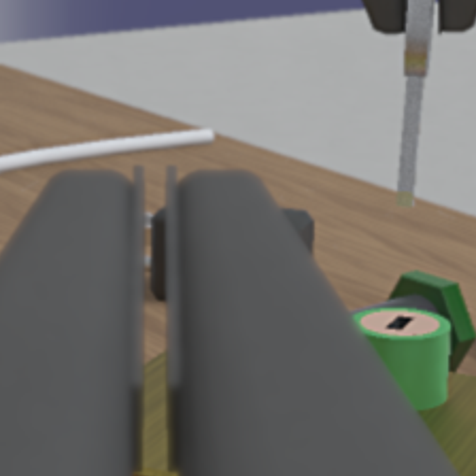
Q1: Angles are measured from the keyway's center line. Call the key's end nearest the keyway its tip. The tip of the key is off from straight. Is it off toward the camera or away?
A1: toward
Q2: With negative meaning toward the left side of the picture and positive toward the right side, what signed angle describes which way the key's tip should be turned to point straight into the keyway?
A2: +2.6°
